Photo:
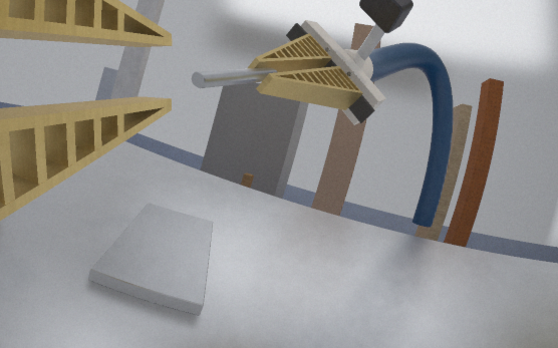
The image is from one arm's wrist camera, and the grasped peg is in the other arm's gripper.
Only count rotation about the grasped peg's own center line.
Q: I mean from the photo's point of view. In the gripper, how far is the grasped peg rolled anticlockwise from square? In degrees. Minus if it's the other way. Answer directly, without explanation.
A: 25
